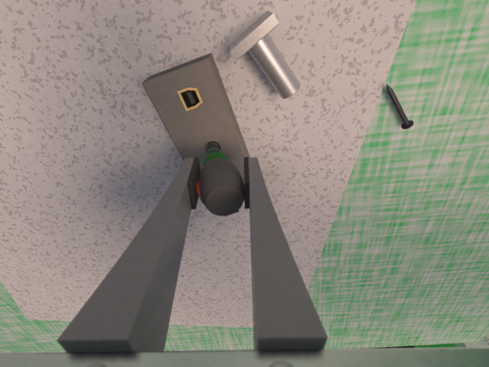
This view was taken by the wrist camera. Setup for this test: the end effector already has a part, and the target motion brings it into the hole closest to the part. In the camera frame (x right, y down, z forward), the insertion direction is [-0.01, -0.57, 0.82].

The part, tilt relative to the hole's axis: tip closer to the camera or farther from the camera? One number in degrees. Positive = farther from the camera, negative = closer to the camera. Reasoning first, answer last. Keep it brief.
Tip at (212, 148)
50 mm back along its center line: (224, 200)
If it were straight, that would be at (202, 203)
The difference has a component of 4.9 px closer to the camera
At about 1.82 px/mm, that's 4.9 / 1.82 = 2.7 mm
Its tail end leans asin(2.7 / 50) = 3° that way, so its tip points farther from the camera
=> 3
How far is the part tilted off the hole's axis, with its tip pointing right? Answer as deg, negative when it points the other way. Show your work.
Tip at (212, 148)
50 mm back along its center line: (224, 200)
If it were straight, that would be at (202, 203)
The difference has a component of 21.7 px right
At about 2.35 px/mm, that's 21.7 / 2.35 = 9.2 mm
Its tail end leans asin(9.2 / 50) = 11° that way, so its tip points left
=> -11
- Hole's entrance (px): (213, 148)
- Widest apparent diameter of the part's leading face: 13 px
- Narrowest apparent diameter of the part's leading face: 12 px
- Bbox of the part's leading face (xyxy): [205, 142, 219, 154]
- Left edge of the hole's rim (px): (206, 146)
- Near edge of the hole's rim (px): (214, 141)
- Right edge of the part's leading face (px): (219, 149)
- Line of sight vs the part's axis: 27°
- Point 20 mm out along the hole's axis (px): (209, 165)
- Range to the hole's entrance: 16.1 cm
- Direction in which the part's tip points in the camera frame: [-0.20, -0.55, 0.81]
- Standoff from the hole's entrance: 2.8 mm
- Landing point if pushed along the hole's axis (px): (213, 146)
